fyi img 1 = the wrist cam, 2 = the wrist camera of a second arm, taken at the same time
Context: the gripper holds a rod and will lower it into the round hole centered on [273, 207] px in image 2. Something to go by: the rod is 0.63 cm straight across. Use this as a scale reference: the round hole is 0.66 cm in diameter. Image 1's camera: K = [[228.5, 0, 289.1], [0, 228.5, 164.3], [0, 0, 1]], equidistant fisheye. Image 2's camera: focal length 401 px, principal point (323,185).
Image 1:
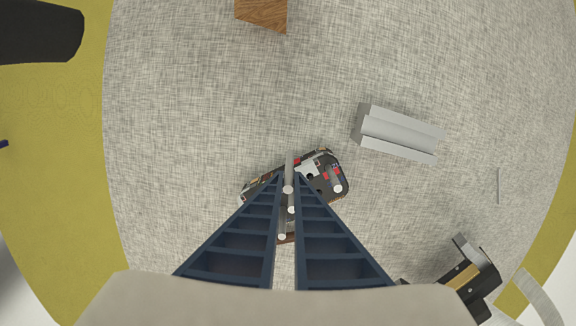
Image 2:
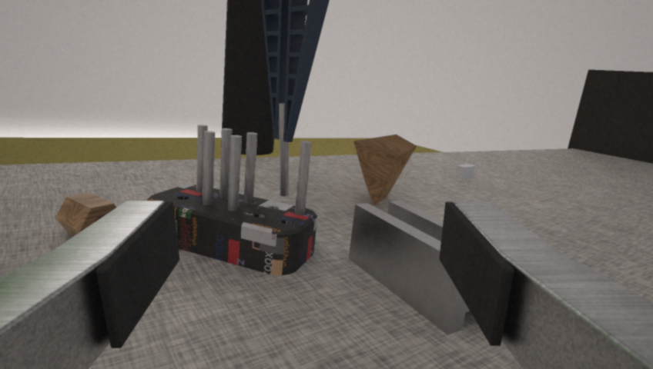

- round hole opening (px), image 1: (309,176)
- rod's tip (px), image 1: (290,152)
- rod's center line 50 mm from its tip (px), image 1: (288,180)
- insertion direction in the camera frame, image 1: [0.00, -0.32, 0.95]
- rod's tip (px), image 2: (284,194)
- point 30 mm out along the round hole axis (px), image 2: (277,160)
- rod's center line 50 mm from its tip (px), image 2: (283,123)
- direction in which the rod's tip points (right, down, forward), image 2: [-0.02, 0.95, 0.30]
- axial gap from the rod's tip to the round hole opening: 0 mm
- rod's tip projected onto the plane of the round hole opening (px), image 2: (284,195)
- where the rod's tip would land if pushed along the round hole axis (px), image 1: (290,152)
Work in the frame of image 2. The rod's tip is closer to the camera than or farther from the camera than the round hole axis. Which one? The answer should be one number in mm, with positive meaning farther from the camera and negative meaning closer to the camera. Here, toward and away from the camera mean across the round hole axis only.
27
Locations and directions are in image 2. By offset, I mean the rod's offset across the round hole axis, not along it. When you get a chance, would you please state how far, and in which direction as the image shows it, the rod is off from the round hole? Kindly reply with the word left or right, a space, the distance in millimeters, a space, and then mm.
right 7 mm
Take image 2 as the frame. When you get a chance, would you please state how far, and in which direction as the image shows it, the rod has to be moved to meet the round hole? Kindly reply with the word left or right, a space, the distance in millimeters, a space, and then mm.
left 7 mm
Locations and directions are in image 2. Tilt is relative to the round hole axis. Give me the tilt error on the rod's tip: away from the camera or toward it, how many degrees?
Away from the camera, 2°
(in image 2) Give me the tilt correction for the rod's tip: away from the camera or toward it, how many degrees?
Toward the camera, 2°
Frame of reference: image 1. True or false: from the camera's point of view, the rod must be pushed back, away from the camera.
True
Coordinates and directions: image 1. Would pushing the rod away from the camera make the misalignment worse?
No
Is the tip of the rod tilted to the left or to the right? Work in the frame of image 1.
The tip is tilted to the right.
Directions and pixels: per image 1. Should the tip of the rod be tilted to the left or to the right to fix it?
The tip should be tilted to the left.
